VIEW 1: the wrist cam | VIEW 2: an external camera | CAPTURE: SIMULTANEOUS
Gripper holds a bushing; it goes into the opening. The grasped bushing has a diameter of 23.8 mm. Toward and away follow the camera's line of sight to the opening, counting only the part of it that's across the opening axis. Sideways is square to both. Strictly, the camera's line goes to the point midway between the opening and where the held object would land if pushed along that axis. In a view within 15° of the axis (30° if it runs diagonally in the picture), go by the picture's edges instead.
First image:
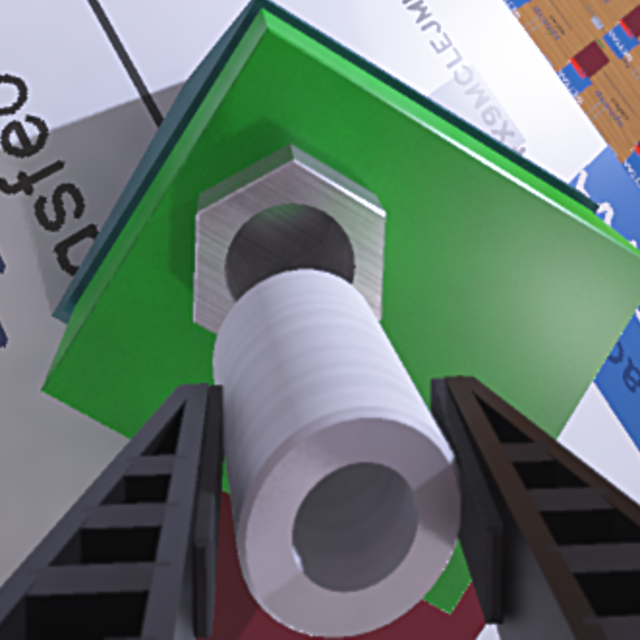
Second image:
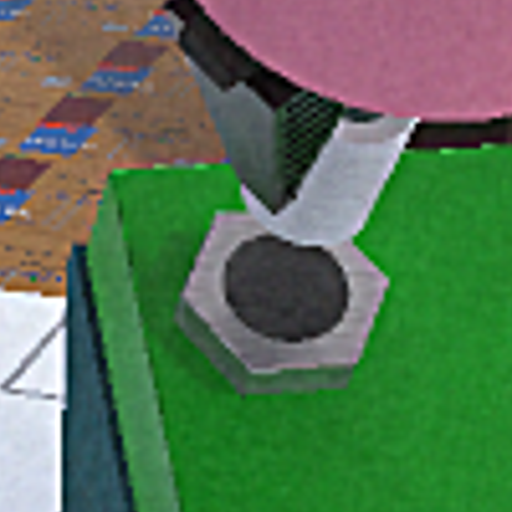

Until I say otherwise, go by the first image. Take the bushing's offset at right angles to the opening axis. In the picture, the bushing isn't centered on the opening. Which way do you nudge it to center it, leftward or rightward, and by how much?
Rightward, 1.0 mm

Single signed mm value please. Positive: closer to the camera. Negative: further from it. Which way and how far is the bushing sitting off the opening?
2.9

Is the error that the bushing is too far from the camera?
No

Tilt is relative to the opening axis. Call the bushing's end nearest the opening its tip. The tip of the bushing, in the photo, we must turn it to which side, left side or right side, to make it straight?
right

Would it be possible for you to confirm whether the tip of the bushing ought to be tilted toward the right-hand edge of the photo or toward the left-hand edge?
It ought to be tilted toward the right-hand edge.

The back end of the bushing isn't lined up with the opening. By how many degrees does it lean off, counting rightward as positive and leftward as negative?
+6°
